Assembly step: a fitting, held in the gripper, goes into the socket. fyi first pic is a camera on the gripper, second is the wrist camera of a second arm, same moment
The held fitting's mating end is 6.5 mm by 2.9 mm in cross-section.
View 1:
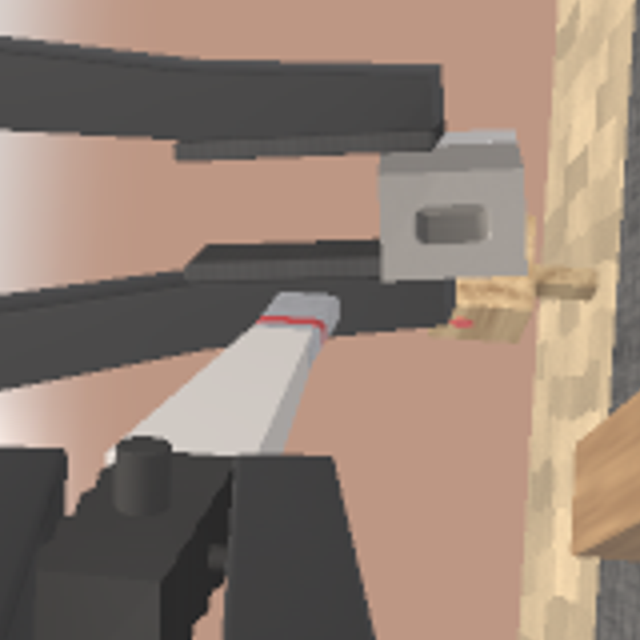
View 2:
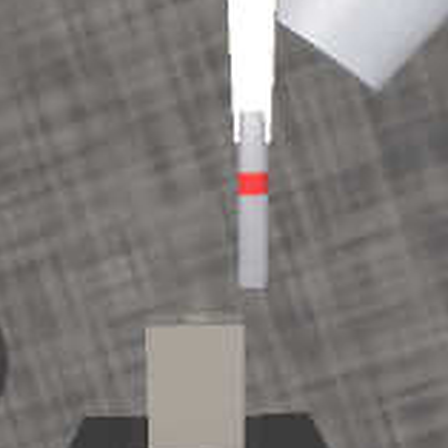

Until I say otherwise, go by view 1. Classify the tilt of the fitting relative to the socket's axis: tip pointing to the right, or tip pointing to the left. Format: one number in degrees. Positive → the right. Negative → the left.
6.6
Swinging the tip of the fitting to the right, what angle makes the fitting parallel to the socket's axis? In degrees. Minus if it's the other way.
-6.6
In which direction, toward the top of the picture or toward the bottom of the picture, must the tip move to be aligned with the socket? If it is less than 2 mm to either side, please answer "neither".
Up
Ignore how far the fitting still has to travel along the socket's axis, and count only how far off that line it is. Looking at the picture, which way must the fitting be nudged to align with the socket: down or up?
Up
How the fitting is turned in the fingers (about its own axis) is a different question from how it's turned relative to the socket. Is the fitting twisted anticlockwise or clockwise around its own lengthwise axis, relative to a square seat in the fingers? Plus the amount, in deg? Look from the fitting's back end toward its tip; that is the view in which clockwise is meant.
0.1 degrees anticlockwise
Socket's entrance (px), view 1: (452,225)
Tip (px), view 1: (308,306)
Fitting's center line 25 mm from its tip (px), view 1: (261,377)
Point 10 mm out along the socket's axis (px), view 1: (454,247)
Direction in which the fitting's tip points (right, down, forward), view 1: [0.18, -0.24, 0.95]
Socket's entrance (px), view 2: (195,319)
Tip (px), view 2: (253,282)
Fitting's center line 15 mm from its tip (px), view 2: (253,136)
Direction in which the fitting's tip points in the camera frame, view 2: [0.01, 0.95, 0.31]
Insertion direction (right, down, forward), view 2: [0.01, 0.98, 0.20]
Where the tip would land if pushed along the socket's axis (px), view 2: (254,332)
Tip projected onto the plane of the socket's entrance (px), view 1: (311,294)
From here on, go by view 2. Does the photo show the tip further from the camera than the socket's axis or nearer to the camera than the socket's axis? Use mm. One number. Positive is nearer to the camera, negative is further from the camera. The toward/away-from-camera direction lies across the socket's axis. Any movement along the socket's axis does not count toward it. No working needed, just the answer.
14.7
